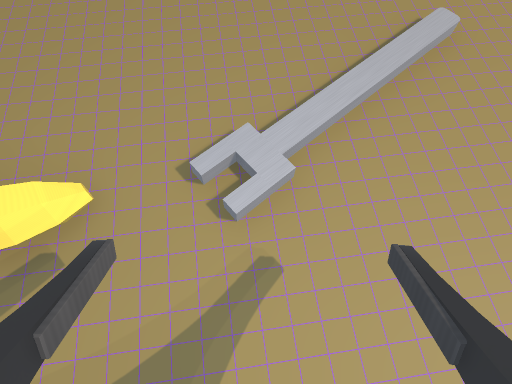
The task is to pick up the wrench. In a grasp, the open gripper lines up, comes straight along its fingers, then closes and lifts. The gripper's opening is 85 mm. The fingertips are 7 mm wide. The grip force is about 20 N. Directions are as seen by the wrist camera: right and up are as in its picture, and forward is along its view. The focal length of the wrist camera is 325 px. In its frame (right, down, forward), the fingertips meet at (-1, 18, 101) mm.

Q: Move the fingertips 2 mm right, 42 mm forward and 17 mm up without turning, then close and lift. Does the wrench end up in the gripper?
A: No

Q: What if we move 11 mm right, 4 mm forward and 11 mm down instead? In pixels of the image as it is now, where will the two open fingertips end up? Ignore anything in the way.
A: (156, 278) and (417, 282)

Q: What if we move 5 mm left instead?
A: (99, 248) and (373, 252)
